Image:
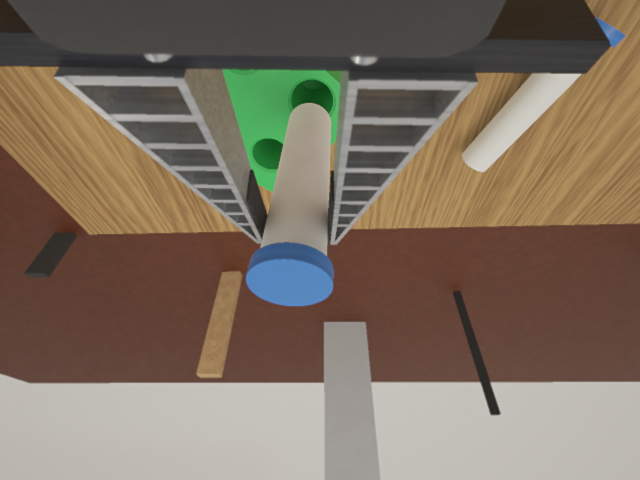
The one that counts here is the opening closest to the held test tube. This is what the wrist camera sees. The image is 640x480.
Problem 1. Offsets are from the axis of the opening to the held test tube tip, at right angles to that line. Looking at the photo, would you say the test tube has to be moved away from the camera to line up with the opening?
No

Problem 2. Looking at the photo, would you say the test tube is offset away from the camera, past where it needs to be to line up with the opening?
Yes

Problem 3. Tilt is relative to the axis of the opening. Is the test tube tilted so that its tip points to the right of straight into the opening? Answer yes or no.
yes

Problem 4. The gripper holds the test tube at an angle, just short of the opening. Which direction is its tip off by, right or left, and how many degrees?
Right, 2 degrees

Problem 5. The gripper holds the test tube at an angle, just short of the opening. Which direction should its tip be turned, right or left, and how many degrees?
Left, 2 degrees
